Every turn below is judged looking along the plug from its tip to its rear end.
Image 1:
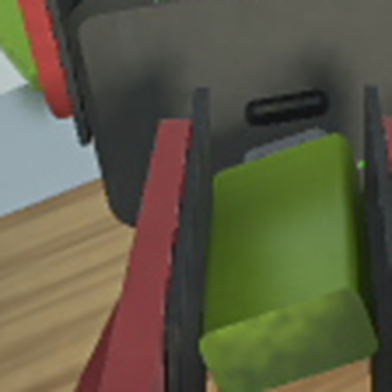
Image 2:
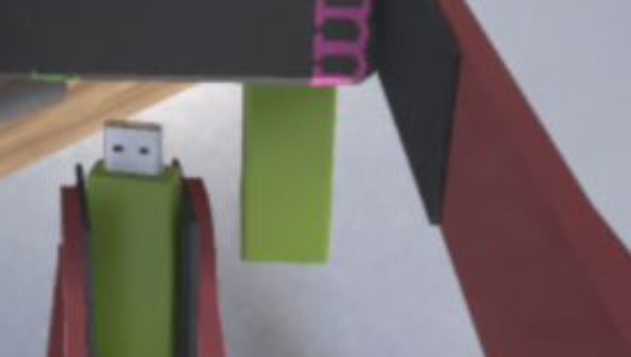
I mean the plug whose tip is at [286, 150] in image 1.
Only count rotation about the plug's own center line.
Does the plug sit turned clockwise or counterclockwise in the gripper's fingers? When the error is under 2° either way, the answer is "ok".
clockwise
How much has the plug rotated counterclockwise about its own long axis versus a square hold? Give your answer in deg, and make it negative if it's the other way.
-19.6
